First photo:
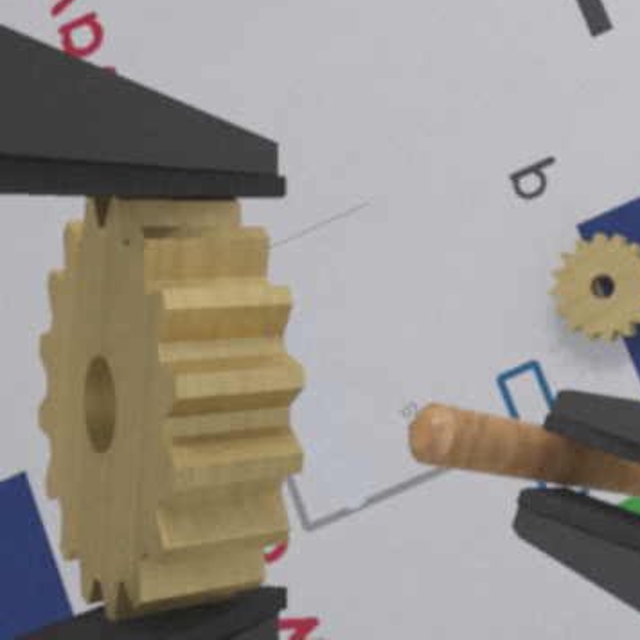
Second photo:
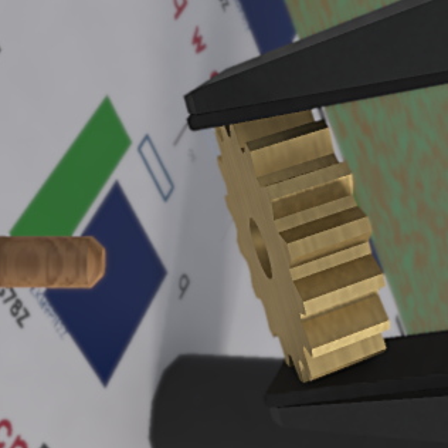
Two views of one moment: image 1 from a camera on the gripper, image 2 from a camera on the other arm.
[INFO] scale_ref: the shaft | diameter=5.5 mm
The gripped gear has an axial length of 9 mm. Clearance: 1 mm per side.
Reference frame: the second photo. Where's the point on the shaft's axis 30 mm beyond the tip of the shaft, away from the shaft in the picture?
(385, 262)
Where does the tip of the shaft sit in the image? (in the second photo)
(103, 261)
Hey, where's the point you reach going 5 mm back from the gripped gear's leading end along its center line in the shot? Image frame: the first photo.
(152, 399)
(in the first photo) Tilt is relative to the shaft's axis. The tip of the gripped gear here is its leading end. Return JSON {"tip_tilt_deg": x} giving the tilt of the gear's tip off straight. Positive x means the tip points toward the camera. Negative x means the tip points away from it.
{"tip_tilt_deg": 15}
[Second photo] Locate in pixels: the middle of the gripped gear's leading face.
(260, 248)
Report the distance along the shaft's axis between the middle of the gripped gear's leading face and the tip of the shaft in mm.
16.4 mm
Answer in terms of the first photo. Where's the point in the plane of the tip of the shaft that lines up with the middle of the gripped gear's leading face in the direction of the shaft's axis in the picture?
(372, 421)
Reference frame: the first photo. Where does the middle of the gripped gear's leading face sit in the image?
(218, 393)
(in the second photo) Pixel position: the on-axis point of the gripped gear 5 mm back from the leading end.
(301, 234)
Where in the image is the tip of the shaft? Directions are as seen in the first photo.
(420, 431)
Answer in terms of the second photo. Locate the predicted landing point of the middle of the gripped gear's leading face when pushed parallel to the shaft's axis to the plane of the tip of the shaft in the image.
(112, 248)
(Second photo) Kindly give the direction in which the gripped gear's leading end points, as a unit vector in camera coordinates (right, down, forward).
[-0.91, 0.28, -0.30]
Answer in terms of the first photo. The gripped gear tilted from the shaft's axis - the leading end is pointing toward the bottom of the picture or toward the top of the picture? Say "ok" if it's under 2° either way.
Up
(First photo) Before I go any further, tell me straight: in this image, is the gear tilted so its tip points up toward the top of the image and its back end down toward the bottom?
Yes
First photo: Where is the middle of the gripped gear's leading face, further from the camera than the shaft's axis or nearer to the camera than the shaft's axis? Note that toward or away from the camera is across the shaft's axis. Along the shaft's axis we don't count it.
Further
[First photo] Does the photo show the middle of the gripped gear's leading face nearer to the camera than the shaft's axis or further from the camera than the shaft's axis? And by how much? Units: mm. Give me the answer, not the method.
6.0 mm further
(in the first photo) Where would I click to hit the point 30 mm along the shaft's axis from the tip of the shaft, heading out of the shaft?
(106, 375)
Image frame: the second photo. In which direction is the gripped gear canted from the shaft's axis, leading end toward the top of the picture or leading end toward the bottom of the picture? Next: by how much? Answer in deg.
19° down
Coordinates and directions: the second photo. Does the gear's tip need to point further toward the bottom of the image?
No
